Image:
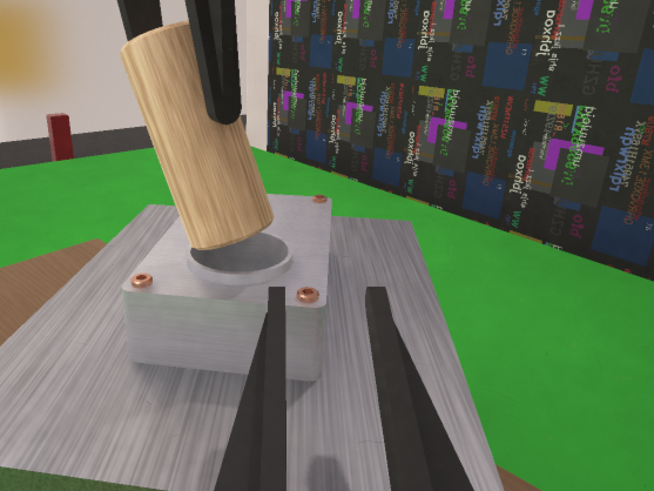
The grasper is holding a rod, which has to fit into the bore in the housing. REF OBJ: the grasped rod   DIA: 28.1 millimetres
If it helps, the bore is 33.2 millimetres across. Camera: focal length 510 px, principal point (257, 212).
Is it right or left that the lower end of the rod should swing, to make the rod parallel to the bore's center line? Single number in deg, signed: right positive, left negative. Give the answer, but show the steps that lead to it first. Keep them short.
Lower end at (233, 234)
50 mm back along its center line: (179, 81)
If it were straight, that would be at (232, 72)
The difference has a component of 55.1 px left
At about 3.42 px/mm, that's 55.1 / 3.42 = 16.1 mm
Its upper end leans asin(16.1 / 50) = 19° that way, so its lower end points right
Answer: -19
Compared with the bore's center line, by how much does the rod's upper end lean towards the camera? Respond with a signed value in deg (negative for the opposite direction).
-11
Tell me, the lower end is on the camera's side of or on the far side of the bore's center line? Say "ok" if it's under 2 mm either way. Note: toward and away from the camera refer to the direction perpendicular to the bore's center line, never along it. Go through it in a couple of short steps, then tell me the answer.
Lower end at (233, 234), bore at (239, 249)
Gap along the axis ≈ 8.7 mm
Pushed straight in, it lands at (234, 258)
Its miss has a component of 9.5 px towards the camera
Scale that way ≈ 1.3 px/mm
Offset = 9.5 / 1.3 = 7.3 mm
Answer: camera's side
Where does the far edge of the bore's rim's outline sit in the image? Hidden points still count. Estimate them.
(239, 230)
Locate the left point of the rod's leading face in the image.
(196, 247)
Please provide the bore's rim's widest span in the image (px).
98 px
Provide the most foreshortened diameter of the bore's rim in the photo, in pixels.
41 px
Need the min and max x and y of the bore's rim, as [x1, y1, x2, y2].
[190, 230, 288, 272]
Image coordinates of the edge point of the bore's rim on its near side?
(240, 272)
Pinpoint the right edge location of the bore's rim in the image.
(288, 249)
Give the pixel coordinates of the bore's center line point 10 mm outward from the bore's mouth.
(239, 222)
